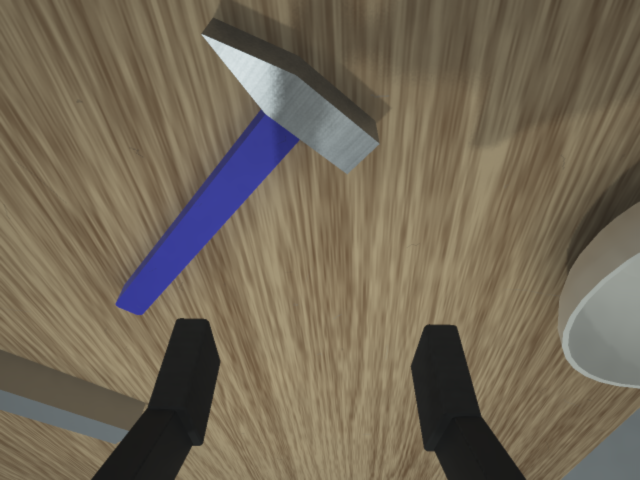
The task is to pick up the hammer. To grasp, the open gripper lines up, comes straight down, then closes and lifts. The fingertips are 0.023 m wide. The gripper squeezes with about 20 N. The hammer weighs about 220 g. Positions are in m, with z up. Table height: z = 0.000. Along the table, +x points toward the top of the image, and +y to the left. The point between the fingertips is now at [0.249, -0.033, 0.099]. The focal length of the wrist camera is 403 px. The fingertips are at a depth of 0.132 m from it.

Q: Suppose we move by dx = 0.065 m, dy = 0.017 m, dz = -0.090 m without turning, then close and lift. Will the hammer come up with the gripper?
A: Yes.

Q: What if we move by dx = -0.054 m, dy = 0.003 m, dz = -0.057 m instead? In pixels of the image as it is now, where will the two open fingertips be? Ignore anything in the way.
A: [250, 304] and [377, 307]

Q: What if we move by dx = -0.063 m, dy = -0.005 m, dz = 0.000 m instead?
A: [253, 421] and [405, 425]

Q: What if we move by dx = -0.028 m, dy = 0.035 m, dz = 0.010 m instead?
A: [126, 408] and [311, 413]

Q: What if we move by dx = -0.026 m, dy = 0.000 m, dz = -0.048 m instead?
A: [246, 281] and [390, 285]
